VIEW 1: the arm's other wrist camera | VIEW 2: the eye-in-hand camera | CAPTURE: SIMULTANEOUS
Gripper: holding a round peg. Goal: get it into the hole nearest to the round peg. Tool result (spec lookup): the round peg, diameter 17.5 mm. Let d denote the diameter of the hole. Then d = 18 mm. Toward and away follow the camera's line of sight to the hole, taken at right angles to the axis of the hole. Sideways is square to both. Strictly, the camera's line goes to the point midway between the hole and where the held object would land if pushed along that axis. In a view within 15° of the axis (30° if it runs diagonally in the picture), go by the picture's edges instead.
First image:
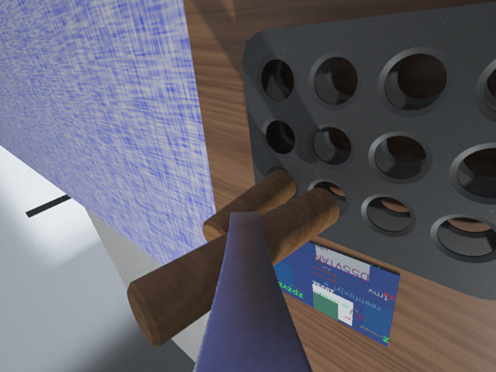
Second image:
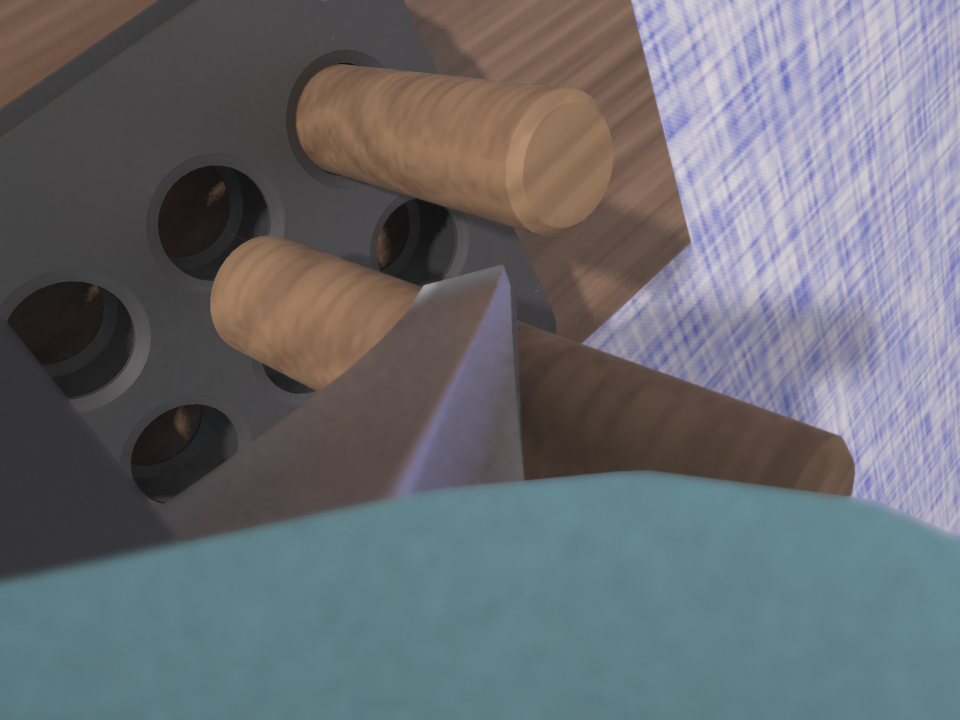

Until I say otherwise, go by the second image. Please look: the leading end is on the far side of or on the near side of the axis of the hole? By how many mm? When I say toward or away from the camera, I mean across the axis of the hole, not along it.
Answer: 4 mm to the far side
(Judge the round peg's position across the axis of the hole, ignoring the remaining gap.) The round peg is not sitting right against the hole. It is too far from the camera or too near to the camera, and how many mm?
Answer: Too far from the camera, by 4 mm.
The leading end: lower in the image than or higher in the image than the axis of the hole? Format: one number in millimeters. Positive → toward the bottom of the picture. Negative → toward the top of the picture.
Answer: 6
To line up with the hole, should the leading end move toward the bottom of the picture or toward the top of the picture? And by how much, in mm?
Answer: 6 mm up
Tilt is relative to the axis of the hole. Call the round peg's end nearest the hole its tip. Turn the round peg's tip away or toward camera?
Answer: away
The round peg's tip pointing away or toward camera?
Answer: toward
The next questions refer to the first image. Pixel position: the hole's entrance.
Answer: (327, 198)
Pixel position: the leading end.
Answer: (322, 205)
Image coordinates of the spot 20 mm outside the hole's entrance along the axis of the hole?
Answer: (307, 219)
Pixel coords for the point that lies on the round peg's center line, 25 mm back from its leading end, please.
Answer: (286, 227)
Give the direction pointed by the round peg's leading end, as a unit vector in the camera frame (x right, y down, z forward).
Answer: [0.74, -0.30, 0.61]
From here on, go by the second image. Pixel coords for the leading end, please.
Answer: (258, 292)
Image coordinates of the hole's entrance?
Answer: (219, 225)
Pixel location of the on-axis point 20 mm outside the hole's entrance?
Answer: (276, 253)
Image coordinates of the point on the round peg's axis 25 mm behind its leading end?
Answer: (374, 343)
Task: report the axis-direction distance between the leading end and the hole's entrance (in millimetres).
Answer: 14
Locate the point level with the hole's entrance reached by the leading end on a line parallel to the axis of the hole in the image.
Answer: (220, 270)
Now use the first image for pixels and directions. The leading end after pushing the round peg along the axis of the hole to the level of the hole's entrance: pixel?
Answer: (336, 190)
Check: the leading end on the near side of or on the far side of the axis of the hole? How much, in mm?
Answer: 7 mm to the near side
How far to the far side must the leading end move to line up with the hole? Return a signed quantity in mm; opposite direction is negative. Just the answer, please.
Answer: 7
